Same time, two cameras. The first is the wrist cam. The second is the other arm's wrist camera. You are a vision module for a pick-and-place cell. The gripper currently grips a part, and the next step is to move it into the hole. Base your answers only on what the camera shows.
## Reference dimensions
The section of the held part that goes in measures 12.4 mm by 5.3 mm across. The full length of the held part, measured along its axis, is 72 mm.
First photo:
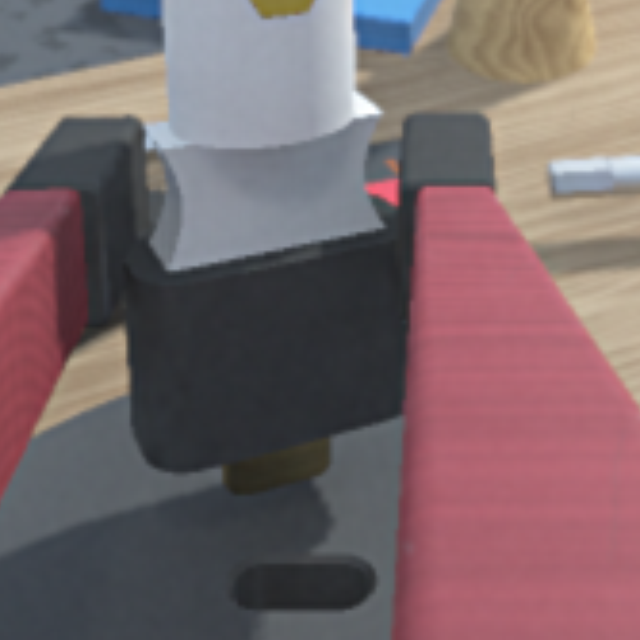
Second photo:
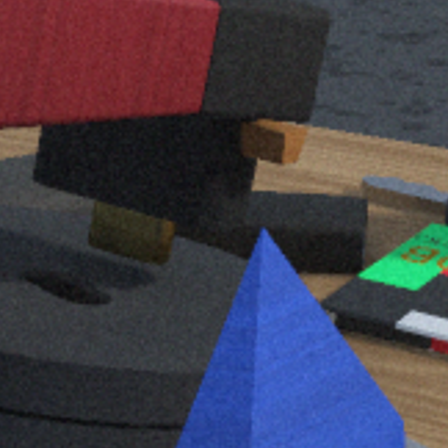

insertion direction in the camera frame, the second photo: [-0.16, 0.95, 0.28]

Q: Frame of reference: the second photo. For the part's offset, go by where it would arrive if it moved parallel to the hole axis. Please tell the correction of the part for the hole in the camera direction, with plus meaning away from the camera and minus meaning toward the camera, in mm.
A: -11.6 mm

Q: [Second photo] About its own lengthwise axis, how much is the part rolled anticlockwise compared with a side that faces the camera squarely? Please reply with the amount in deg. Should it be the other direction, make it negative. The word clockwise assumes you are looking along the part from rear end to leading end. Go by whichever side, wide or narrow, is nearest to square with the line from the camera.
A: -23

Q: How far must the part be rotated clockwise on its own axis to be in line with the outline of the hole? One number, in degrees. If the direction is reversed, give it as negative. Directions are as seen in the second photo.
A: 26

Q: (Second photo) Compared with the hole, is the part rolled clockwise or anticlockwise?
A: anticlockwise
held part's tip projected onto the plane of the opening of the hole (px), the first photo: [278, 497]
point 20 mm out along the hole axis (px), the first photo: [296, 410]
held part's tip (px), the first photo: [277, 473]
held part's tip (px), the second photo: [127, 253]
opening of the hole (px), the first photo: [301, 581]
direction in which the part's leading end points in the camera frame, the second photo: [-0.18, 0.95, 0.24]

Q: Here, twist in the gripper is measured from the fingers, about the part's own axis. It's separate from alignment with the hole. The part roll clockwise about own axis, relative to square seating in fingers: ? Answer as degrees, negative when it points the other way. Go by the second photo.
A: -26
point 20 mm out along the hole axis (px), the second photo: [88, 145]
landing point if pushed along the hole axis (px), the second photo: [124, 274]

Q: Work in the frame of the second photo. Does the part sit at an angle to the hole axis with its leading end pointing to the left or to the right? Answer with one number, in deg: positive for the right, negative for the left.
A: -1

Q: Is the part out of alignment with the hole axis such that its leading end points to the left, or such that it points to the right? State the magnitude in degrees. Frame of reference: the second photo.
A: 1 degree left
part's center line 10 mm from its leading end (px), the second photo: [140, 185]
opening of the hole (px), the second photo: [65, 286]
